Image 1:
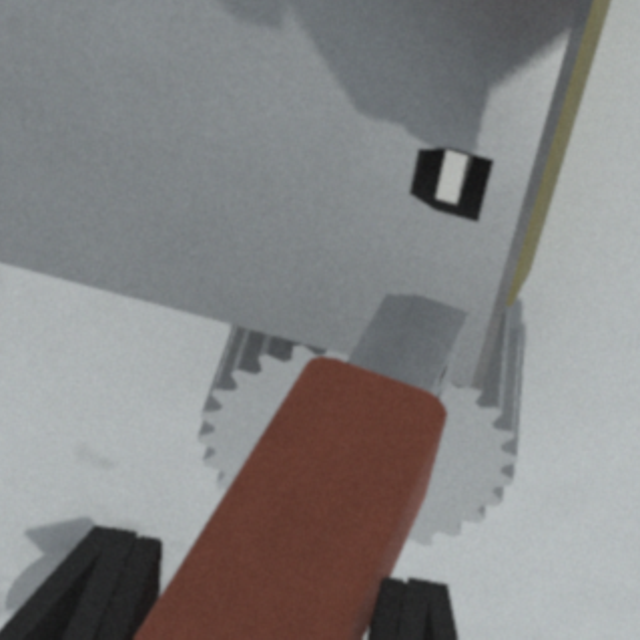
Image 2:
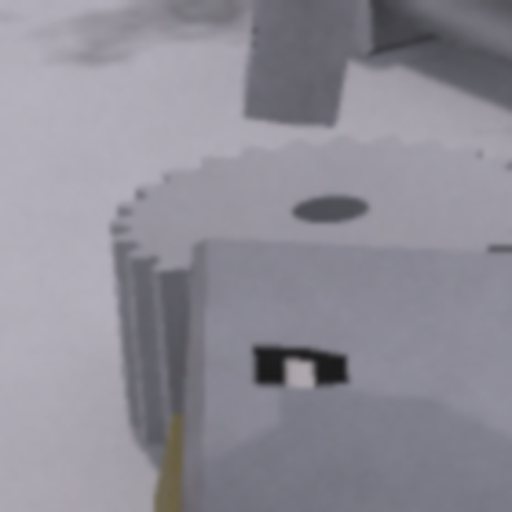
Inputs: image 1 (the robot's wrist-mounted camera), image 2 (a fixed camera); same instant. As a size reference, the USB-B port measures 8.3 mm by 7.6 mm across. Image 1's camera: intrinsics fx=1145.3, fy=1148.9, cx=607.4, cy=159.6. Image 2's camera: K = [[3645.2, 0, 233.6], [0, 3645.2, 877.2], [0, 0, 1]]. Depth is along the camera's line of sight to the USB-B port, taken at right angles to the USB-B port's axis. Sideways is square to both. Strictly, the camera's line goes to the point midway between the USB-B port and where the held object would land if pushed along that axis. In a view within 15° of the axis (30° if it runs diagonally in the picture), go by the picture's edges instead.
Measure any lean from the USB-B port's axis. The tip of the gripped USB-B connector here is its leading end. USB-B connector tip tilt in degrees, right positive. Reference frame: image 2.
-6
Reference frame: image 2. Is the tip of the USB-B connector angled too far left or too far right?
Too far left
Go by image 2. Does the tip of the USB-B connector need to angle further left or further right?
Further right
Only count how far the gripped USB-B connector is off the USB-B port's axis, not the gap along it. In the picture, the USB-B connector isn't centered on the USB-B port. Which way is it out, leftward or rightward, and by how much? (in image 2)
Leftward, 2.2 mm
